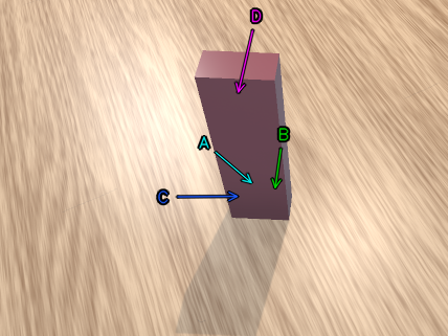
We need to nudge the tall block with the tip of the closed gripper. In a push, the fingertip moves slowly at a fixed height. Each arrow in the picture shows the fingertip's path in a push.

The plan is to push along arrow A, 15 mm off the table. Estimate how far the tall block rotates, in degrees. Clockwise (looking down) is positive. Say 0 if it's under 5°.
-21
